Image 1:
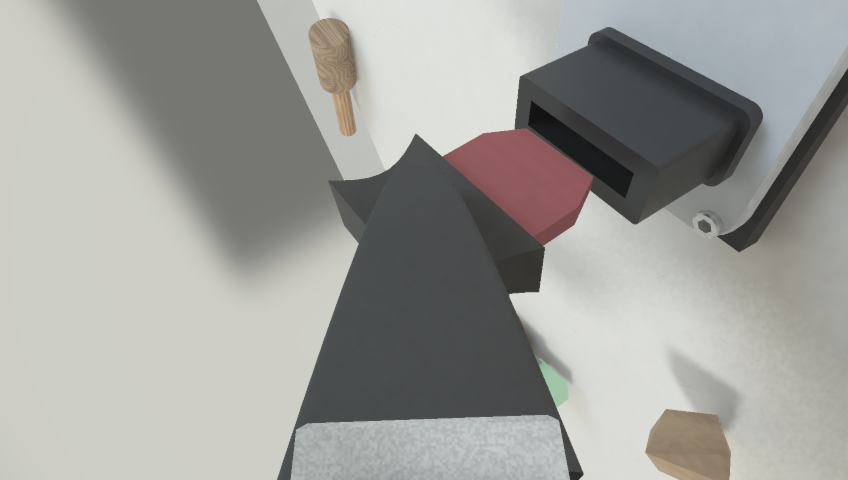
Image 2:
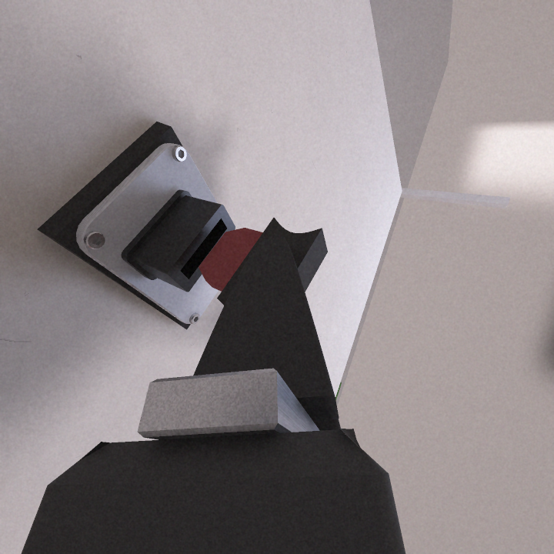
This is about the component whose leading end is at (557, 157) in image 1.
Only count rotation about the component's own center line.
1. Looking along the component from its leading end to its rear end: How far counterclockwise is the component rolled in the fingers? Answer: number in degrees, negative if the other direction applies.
-4

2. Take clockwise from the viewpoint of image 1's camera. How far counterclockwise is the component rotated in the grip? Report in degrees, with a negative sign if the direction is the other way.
+4
